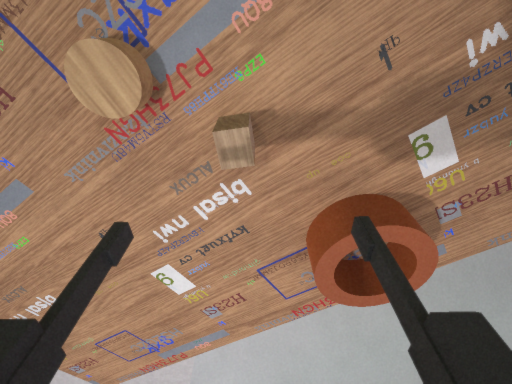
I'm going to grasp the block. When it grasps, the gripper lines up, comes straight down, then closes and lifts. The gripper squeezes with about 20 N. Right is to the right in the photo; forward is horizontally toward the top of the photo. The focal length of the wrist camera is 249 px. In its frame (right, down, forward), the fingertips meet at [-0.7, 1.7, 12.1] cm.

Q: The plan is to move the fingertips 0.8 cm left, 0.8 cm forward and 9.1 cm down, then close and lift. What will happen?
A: It's held firmly, and lifts cleanly.

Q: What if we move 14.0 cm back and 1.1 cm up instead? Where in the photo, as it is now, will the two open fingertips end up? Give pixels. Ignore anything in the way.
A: [175, 379] and [318, 377]

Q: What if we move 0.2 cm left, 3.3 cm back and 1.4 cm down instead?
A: [152, 254] and [330, 251]

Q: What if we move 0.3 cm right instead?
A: [137, 229] and [357, 224]

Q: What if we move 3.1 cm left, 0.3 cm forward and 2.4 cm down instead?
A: [94, 197] and [284, 192]

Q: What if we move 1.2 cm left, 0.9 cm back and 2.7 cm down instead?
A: [133, 211] and [313, 207]

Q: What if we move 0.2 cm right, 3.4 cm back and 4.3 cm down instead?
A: [172, 225] and [324, 221]
